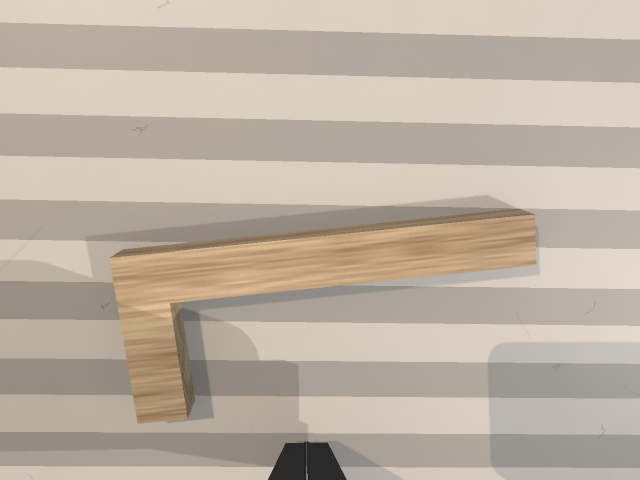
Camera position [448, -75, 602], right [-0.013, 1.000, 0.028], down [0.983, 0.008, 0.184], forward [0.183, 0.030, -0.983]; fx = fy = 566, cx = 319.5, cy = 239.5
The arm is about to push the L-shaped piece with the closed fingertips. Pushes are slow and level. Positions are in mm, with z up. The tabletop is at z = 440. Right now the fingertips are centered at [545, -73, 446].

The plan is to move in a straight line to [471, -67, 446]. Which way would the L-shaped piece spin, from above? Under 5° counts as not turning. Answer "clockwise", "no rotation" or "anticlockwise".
anticlockwise
